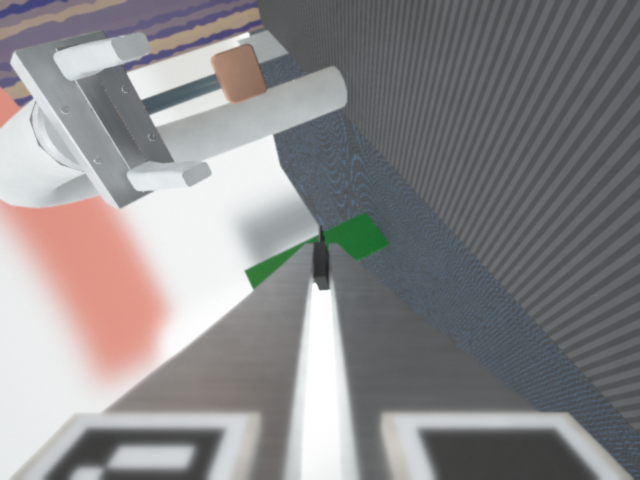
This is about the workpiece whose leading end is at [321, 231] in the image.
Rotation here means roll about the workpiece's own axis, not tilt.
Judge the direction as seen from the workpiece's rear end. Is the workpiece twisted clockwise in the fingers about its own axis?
No
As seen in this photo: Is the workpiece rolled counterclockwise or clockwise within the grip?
Counterclockwise
